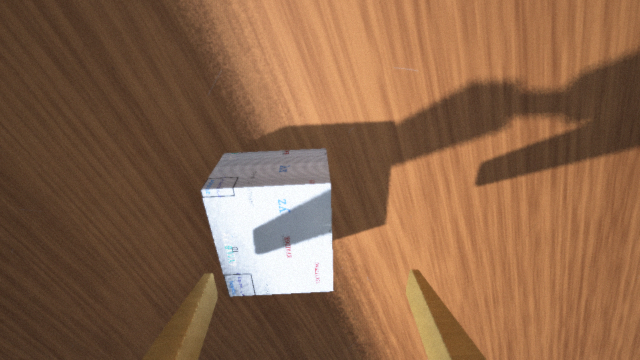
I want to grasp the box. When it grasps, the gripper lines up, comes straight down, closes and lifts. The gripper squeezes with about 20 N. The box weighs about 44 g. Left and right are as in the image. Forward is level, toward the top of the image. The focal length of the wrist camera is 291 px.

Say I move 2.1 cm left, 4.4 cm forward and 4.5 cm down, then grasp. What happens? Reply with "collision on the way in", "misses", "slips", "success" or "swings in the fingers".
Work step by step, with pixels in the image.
Open fingertips: (184, 155) and (354, 154)
Their height above the table: 1.6 cm
Way in: clear.
The fingers overlap it by 2.6 cm from their tips.
Width at the pads: 5.8 cm
Once gripped, the pads press on it head-on.
Weight: about 44 g
Center of mass: (278, 221), 3.5 cm horizontally from the middle of where it's gripped
The pads can hold that.
Answer: success
